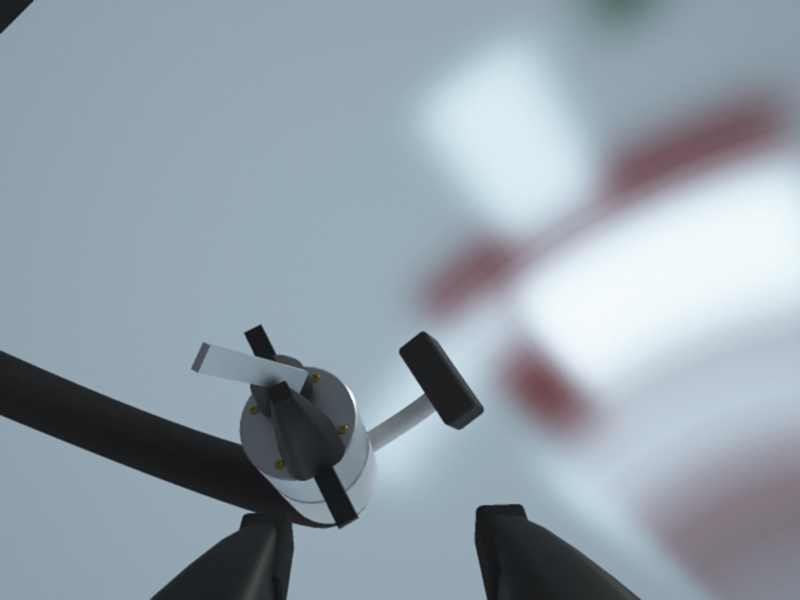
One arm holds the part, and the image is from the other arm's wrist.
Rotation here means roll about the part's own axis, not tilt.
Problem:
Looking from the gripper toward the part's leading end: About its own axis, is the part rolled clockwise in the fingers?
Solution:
Yes

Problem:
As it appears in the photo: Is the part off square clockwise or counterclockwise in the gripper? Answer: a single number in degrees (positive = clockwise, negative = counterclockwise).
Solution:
-31
